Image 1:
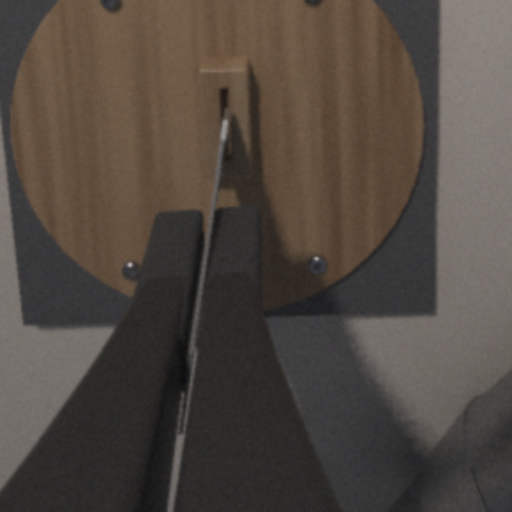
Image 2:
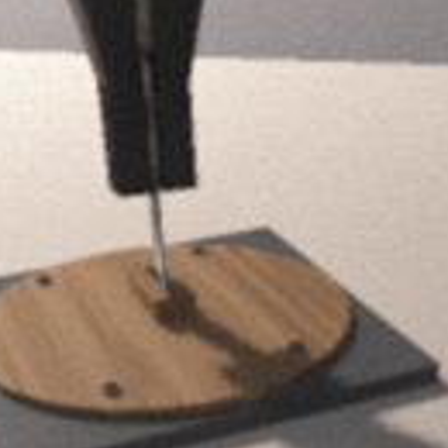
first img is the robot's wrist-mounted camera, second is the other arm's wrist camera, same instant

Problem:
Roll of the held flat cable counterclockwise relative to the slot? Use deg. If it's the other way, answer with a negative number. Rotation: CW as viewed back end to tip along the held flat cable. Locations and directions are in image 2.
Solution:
-9

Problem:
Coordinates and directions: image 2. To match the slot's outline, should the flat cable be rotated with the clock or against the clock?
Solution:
against

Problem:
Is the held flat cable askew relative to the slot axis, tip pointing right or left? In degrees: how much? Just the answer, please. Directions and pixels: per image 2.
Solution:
Left, 2°

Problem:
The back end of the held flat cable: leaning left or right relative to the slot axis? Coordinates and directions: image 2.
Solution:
Right

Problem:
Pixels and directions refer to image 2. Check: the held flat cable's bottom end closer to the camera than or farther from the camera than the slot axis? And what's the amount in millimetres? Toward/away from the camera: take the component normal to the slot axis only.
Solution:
Closer, 2 mm

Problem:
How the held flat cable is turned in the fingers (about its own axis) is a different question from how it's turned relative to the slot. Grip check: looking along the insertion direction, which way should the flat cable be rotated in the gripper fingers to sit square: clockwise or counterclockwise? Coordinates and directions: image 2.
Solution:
Counterclockwise

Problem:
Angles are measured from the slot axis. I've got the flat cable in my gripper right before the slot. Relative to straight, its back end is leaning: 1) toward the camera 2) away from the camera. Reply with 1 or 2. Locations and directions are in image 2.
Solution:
1
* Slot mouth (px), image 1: (225, 125)
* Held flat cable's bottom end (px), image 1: (223, 138)
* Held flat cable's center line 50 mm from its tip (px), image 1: (188, 377)
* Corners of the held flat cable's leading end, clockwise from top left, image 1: (225, 107), (229, 107), (222, 168), (217, 168)
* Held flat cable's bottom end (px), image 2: (160, 276)
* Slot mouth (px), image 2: (159, 278)
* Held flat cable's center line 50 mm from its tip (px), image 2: (143, 64)
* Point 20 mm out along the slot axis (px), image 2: (150, 199)
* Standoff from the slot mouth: 1 mm
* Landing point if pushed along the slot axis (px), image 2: (161, 281)
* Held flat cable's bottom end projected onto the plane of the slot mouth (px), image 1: (224, 135)
